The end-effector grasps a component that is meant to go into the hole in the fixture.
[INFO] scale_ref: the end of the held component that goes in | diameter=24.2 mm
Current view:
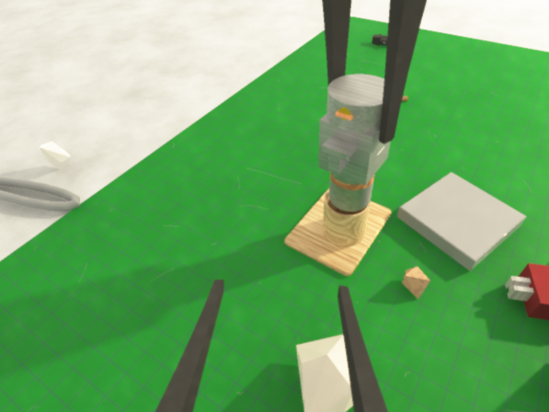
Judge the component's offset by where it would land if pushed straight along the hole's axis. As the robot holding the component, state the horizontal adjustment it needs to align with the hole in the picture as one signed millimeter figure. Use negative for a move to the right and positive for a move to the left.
+1.1 mm
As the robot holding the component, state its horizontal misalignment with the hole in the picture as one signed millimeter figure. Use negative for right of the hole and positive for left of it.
-1.1 mm
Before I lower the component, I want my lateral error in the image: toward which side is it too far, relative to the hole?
The right.
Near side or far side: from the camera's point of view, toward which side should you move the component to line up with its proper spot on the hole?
Far side
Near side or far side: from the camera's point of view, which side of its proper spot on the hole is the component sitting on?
Near side
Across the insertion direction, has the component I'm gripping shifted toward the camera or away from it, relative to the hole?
It has shifted toward the camera.
